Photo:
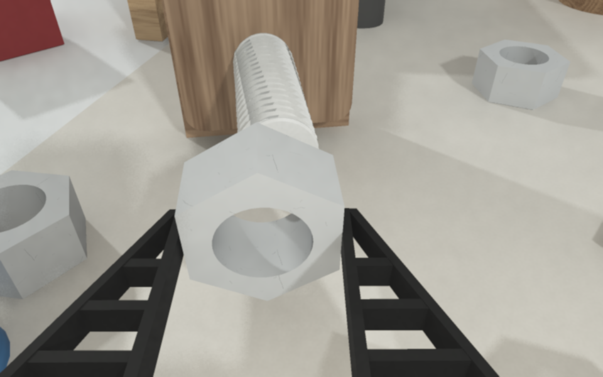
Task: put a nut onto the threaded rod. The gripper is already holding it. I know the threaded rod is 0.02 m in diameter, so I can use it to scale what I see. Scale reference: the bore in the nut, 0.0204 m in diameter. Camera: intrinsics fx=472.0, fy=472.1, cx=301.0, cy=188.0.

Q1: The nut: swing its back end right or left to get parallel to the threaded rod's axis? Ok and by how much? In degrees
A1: Right, 3 degrees
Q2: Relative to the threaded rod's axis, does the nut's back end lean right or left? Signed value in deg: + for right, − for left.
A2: -3
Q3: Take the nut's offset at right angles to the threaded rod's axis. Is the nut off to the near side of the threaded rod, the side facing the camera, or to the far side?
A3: far
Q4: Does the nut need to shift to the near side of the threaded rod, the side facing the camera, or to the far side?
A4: near
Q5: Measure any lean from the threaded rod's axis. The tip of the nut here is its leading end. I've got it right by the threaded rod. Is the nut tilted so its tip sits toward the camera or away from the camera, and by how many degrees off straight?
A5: Tip toward the camera, 2°
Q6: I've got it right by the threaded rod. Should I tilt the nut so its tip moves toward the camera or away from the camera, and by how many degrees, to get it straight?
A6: Tip away from the camera, 2°
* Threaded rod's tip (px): (280, 154)
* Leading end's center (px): (261, 190)
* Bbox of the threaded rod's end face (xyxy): [242, 121, 316, 183]
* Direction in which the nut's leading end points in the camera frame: [-0.08, -0.64, 0.76]
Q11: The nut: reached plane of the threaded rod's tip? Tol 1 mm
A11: No
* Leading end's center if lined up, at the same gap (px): (284, 177)
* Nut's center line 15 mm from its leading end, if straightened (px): (266, 235)
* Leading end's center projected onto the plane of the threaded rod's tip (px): (258, 166)
